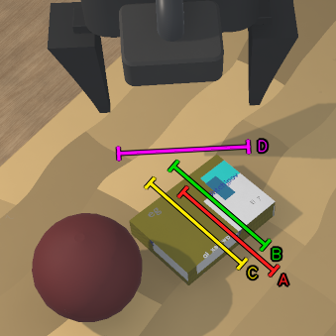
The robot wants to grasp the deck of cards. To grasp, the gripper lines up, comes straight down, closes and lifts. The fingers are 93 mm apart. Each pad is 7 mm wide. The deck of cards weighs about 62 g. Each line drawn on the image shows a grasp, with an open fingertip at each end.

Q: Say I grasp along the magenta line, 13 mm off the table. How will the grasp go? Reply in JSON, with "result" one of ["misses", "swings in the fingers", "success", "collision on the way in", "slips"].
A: {"result": "misses"}
